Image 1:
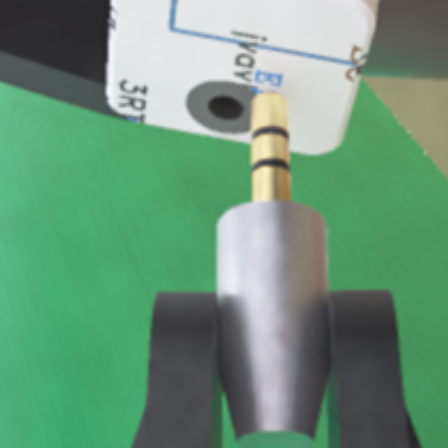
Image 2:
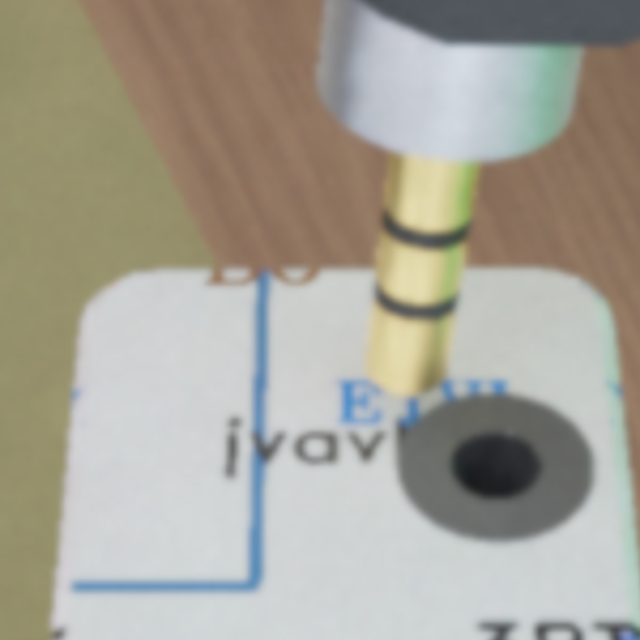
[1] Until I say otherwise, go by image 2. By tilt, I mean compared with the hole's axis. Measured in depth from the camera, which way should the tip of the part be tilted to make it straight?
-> Away from the camera
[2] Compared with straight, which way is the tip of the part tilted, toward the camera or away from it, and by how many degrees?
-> Toward the camera, 10°
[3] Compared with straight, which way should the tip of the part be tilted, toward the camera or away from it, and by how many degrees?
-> Away from the camera, 10°
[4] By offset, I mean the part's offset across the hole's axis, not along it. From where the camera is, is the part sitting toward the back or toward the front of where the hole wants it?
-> back
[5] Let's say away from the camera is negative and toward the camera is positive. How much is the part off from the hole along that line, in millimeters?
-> -3.9 mm
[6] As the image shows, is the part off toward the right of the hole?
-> No
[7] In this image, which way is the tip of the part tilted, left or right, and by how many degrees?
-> Left, 5 degrees
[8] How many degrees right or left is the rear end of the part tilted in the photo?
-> 5° right.
